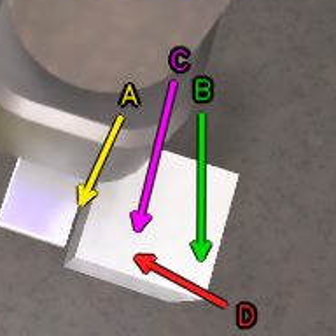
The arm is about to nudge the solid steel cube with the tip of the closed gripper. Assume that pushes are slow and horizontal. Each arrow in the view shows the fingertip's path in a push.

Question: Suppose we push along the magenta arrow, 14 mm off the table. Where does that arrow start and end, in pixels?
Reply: From (173, 83) to (137, 228)

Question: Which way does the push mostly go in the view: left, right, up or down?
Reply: down

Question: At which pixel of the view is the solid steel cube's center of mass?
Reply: (143, 224)

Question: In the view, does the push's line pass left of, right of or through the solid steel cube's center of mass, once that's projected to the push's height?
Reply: Through it

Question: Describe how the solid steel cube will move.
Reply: It slides along with almost no turn.
